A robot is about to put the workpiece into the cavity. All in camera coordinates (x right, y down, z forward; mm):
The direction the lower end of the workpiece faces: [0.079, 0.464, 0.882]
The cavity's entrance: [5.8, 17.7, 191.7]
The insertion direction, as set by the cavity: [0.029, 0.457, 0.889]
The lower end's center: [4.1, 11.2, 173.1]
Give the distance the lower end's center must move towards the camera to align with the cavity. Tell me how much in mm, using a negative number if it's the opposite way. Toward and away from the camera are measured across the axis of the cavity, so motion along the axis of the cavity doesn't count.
-3

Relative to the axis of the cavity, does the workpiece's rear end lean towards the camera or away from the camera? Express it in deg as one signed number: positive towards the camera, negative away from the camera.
-0.5

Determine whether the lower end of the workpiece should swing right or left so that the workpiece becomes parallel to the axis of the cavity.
left

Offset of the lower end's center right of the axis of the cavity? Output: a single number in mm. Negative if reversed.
-1
